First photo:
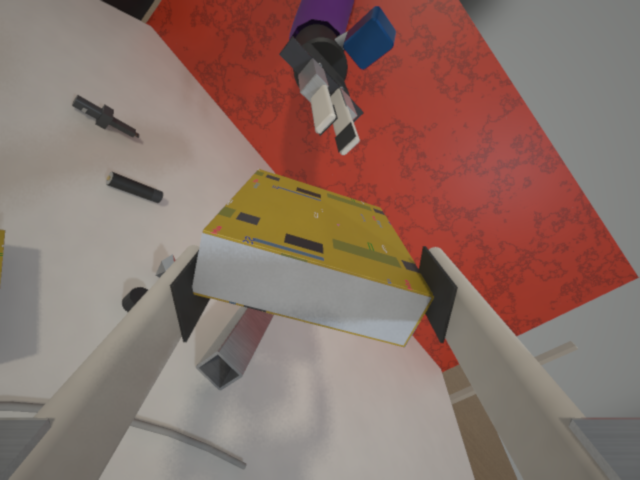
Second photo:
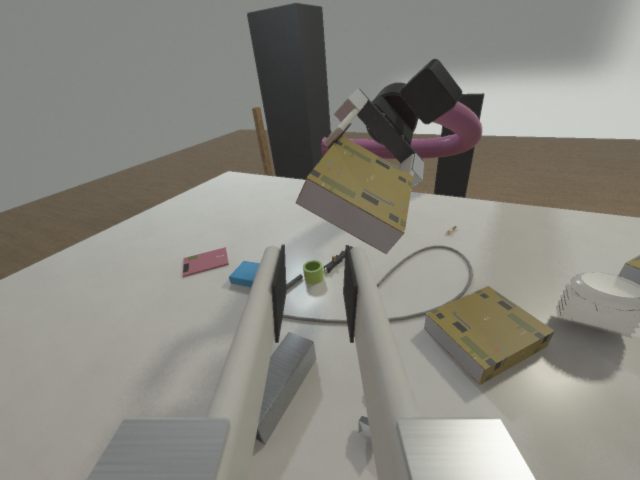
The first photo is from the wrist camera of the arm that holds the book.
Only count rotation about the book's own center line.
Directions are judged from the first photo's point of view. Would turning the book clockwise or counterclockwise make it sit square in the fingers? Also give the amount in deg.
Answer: Counterclockwise, 17 degrees

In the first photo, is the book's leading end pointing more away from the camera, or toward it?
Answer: Away

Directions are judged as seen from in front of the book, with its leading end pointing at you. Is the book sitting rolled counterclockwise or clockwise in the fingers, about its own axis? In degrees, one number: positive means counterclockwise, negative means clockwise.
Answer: 17

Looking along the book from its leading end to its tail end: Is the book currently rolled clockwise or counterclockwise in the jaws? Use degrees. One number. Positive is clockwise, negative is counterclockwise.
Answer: -17
